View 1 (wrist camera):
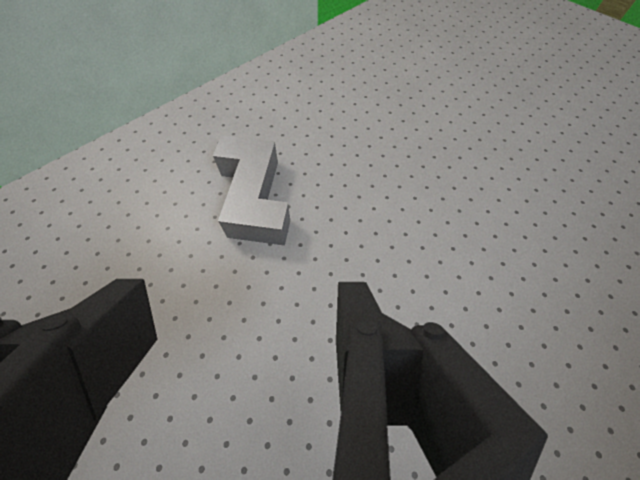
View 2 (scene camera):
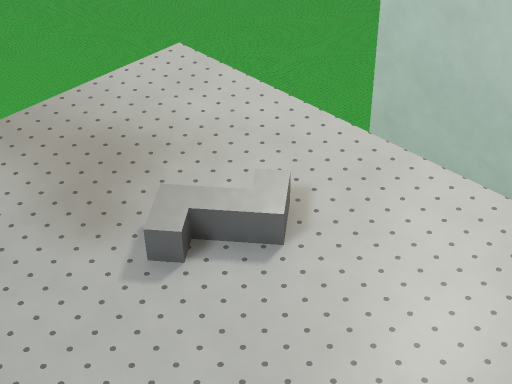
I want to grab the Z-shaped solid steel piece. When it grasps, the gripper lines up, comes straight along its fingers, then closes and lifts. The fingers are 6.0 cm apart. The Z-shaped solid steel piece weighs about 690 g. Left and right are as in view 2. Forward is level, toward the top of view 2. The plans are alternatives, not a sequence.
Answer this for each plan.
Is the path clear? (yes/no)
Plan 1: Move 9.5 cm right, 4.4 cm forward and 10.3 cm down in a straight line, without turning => no
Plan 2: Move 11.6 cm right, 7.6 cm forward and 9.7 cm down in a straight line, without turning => no
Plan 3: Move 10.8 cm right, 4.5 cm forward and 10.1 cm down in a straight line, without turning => no
